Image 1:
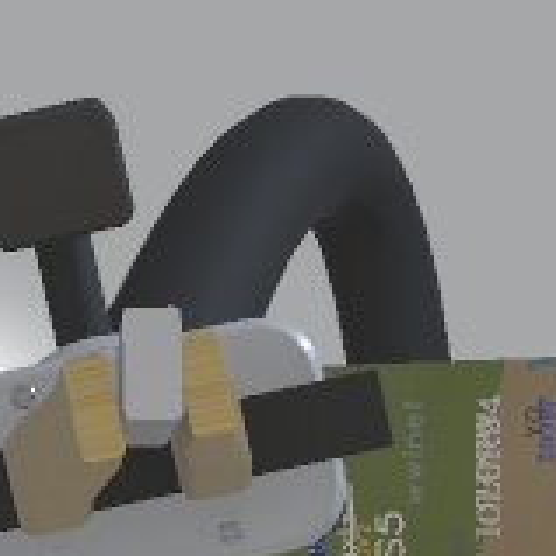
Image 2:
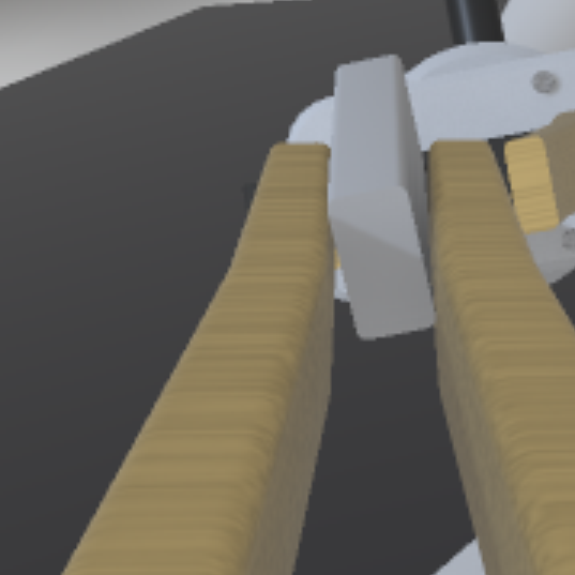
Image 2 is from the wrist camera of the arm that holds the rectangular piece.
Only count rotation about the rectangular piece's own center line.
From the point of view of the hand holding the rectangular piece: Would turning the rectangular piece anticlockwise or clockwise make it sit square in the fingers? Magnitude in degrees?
11° clockwise
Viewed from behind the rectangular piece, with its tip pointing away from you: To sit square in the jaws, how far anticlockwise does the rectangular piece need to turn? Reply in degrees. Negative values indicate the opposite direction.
-11
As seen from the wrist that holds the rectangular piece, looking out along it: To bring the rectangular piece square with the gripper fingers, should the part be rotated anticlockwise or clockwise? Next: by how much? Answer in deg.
11° clockwise
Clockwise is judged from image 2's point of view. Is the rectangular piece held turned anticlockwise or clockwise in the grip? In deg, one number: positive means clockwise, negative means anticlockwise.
-11
